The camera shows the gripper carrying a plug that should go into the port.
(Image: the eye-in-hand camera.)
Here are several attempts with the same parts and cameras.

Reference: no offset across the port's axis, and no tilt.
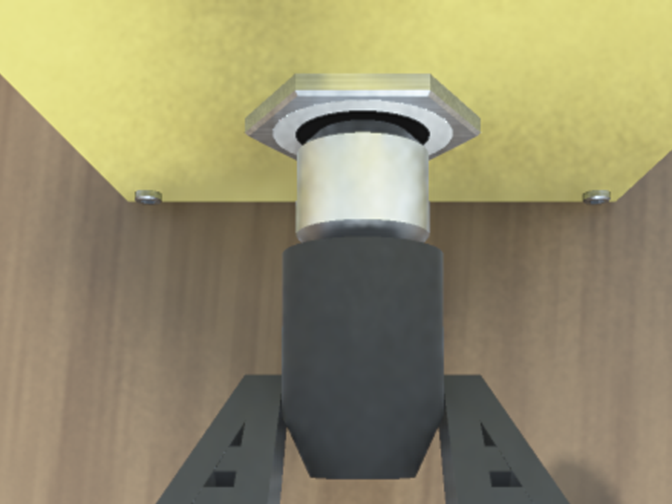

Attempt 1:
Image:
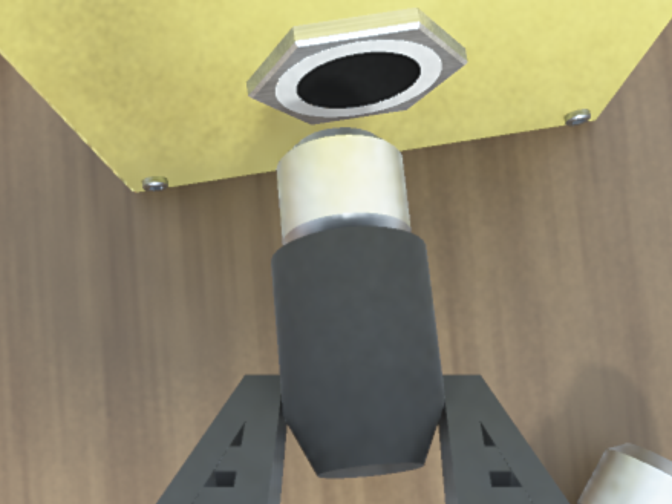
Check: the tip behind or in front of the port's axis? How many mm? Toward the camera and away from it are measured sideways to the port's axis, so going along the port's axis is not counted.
In front, 1 mm
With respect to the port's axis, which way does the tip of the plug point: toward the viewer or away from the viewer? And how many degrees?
Away, 9 degrees

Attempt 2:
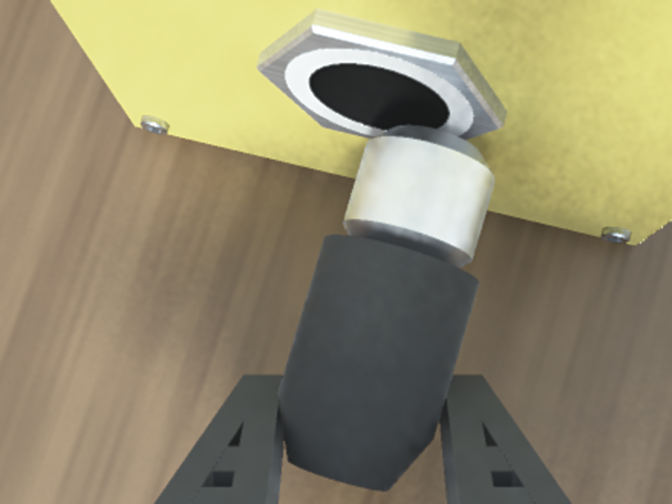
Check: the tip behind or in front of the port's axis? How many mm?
Behind, 5 mm
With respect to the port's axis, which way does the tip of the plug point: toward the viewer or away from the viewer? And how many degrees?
Toward, 4 degrees

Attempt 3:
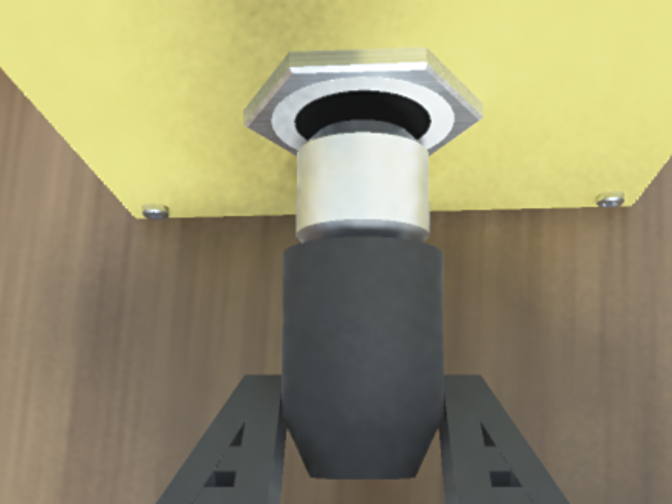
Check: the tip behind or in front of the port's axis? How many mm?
Behind, 2 mm
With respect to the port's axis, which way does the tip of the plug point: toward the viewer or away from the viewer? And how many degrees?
Toward, 5 degrees

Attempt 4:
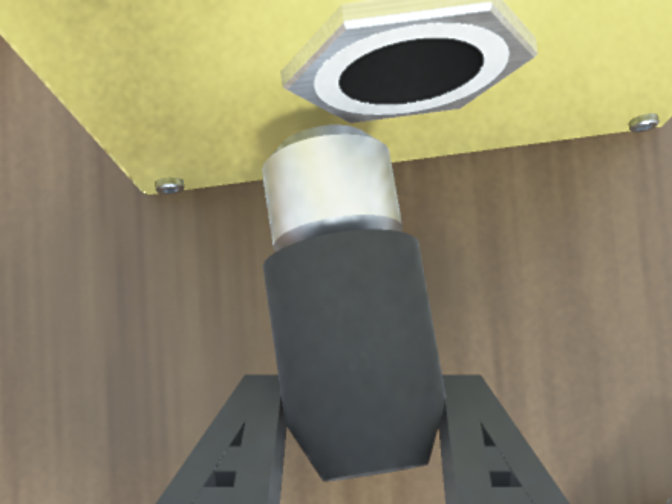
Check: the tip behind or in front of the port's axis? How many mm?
Behind, 10 mm
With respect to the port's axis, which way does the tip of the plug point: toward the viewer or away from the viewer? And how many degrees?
Away, 4 degrees

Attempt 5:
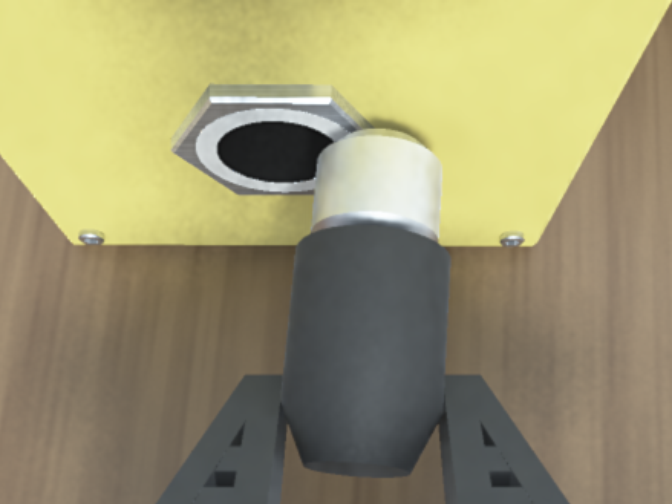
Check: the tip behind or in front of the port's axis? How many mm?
In front, 4 mm
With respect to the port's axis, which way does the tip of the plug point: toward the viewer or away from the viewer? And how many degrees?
0 degrees

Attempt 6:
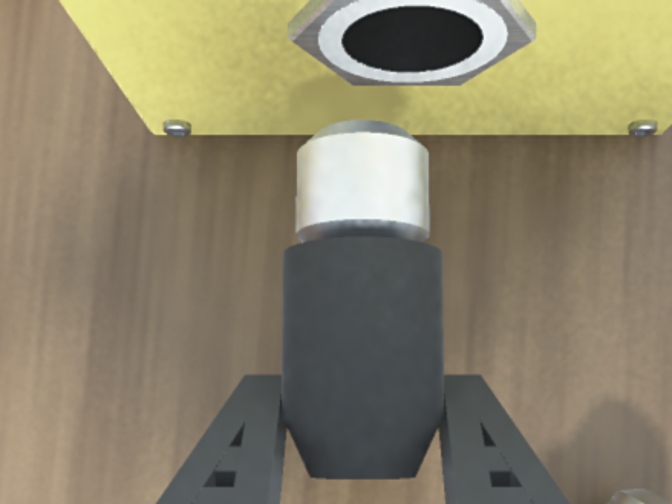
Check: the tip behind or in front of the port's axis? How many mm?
Behind, 5 mm
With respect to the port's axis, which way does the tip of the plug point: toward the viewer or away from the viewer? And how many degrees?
0 degrees

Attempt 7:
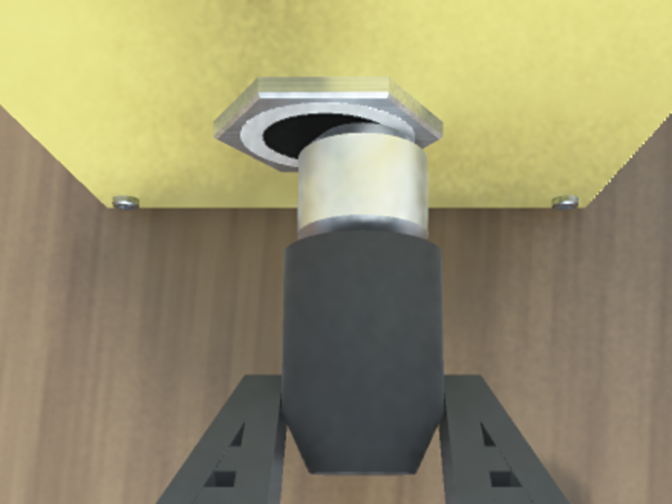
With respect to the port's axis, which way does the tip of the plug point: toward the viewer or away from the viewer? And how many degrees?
Away, 3 degrees
